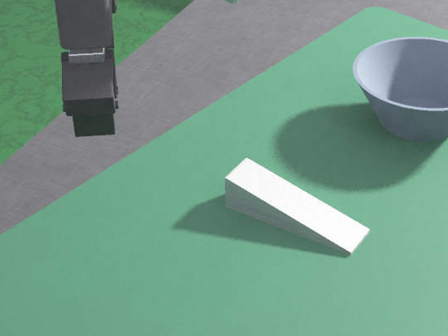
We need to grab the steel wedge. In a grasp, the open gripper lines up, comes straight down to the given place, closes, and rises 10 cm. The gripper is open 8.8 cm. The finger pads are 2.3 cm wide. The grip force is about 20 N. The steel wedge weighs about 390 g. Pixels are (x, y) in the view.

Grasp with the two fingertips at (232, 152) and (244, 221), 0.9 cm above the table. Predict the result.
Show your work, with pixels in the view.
Way in: clear.
The fingers overlap it by 1.8 cm from their tips.
They meet a corner or a slope.
That's too steep for friction to hold.
Answer: It slips out as the fingers close.
